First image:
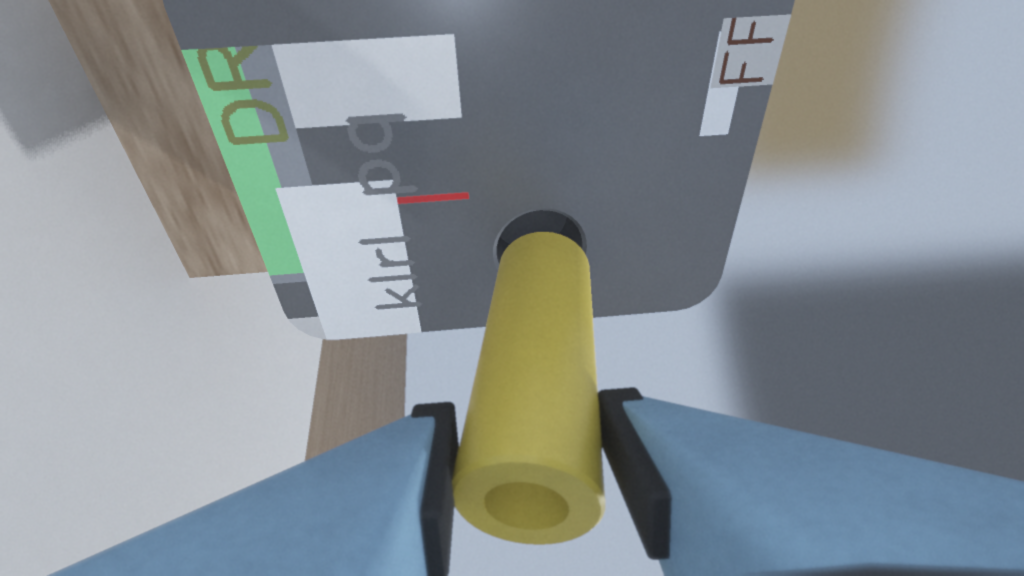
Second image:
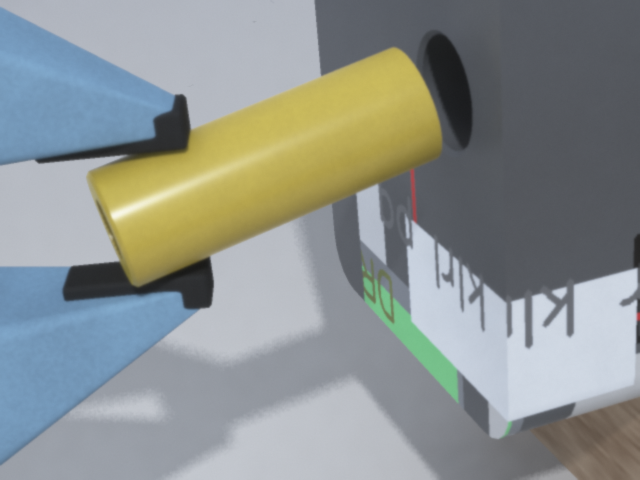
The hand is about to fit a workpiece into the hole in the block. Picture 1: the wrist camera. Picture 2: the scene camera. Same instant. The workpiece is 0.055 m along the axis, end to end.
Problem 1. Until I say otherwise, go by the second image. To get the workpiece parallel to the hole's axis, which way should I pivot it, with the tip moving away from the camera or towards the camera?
away
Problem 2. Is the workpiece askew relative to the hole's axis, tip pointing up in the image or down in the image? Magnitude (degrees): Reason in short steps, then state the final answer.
Tip at [413, 103]
50 mm back along its center line: [136, 219]
If it were straight, that would be at [121, 165]
The difference has a component of 56.4 px down in the image
At about 6.35 px/mm, that's 56.4 / 6.35 = 8.9 mm
Its back end leans asin(8.9 / 50) = 10° that way, so its tip points up in the image
Answer: 10° up
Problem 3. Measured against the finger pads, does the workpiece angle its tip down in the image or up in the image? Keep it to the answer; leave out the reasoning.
up
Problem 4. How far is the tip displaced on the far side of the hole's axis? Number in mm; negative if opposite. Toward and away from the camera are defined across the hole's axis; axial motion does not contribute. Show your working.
The second image: tip at [413, 103], hole at [443, 94]
The first image: tip at [543, 271], hole at [540, 251]
Let g be the gap along the axis, d the offset away from the second image's camera, and s the offset downward in the second image
s ≈ 0.6 mm
In the second image it looks 5.2 mm out along the axis: 0.92 g + 0.4 d = 5.2
In the first image it looks 4.5 mm out along the axis: 0.53 g - 0.84 d + 0.12 s = 4.5
Solving: g = 6.2 mm, d = -1.3 mm
Answer: -1.3
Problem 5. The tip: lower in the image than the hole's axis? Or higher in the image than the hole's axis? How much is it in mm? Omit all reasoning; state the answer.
0.6 mm lower
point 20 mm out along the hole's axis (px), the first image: [554, 303]
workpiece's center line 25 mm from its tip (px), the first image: [538, 348]
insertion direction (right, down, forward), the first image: [-0.08, -0.56, 0.82]
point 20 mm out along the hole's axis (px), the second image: [333, 117]
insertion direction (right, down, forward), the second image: [0.93, -0.22, 0.29]
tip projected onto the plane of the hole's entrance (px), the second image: [447, 96]
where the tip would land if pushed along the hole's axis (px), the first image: [539, 257]
